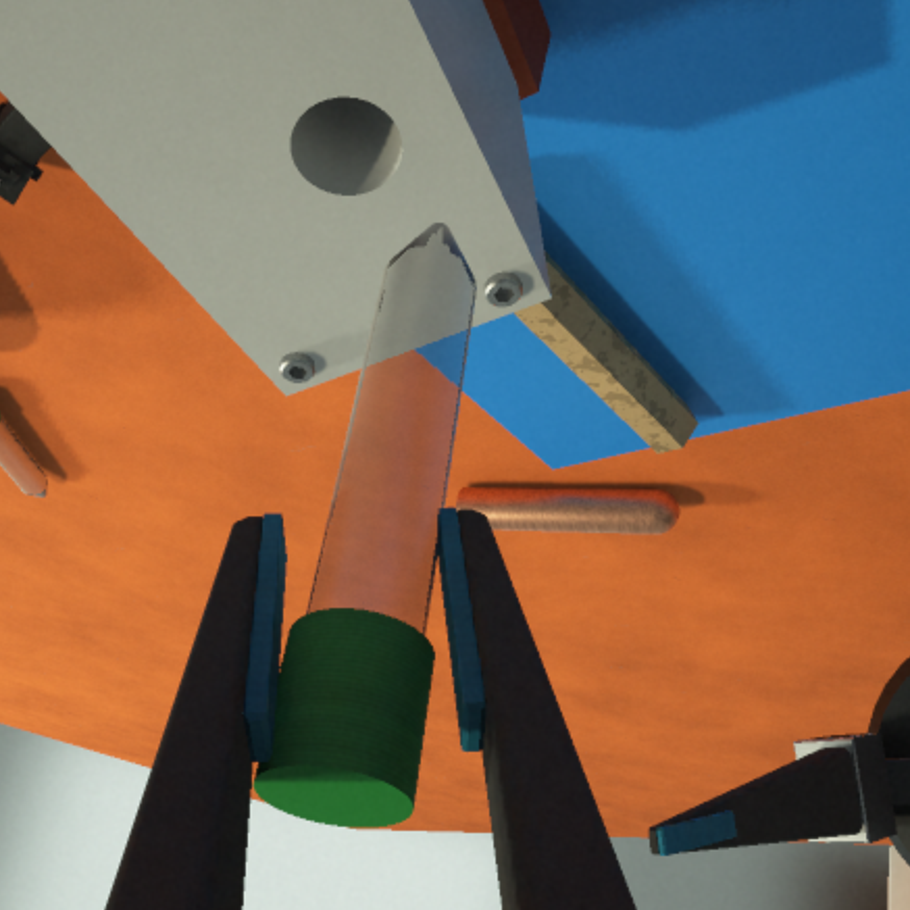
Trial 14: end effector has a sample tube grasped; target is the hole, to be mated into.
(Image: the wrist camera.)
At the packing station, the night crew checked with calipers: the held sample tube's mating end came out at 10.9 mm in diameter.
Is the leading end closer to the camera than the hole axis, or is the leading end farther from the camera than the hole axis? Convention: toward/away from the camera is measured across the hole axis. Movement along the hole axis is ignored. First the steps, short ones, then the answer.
Leading end at [439, 232], hole at [346, 148]
Gap along the axis ≈ 10.4 mm
Pushed straight in, it lands at [433, 173]
Its miss has a component of 29.2 px farther from the camera
Scale that way ≈ 7.1 px/mm
Offset = 29.2 / 7.1 = 4.1 mm
Answer: farther
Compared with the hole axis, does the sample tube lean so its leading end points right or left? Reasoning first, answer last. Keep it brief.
Leading end at [439, 232]
50 mm back along its center line: [374, 577]
If it were straight, that would be at [473, 601]
The difference has a component of 97.3 px left
At about 10.65 px/mm, that's 97.3 / 10.65 = 9.1 mm
Its back end leans asin(9.1 / 50) = 10° that way, so its leading end points right
Answer: right
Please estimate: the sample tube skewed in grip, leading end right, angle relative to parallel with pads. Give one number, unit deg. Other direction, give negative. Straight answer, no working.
+11
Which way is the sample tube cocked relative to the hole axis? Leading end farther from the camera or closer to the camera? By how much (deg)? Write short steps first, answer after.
If it were straight, the sample tube would be seen about 42° from end-on
It's seen about 37° from end-on
Its back end leans 42 - 37 = 5° closer to the camera, so its leading end points farther from the camera
Answer: 5 degrees farther
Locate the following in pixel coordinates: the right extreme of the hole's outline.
[402, 145]
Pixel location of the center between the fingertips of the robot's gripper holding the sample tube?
[361, 531]
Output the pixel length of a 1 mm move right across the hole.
8.3
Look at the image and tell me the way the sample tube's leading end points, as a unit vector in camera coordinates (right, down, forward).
[0.12, -0.84, 0.53]
